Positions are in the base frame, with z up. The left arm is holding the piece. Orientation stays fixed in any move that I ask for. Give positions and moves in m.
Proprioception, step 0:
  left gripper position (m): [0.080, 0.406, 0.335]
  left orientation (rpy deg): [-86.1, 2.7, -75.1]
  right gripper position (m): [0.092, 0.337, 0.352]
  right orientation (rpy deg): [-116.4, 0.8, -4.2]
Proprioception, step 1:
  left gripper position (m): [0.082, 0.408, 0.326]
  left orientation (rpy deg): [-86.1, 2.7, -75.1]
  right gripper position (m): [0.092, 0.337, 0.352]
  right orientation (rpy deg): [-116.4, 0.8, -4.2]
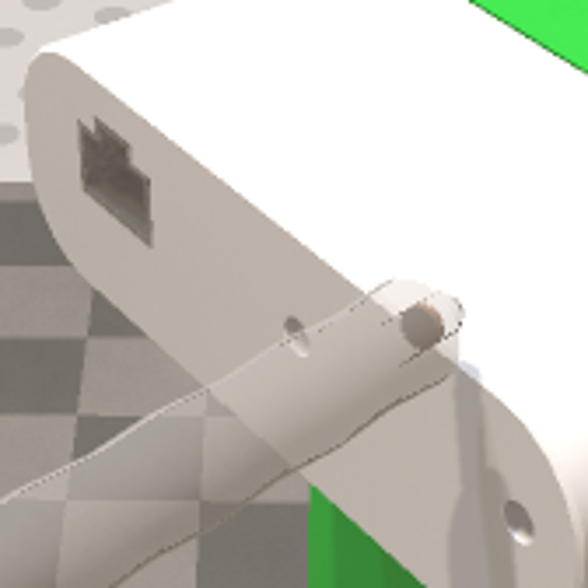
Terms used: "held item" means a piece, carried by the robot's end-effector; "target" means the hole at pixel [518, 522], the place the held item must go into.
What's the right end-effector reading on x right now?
0.092
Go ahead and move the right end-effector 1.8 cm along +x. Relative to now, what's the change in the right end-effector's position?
[0.018, 0.000, 0.000]
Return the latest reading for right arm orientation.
[-116.4, 0.8, -4.2]
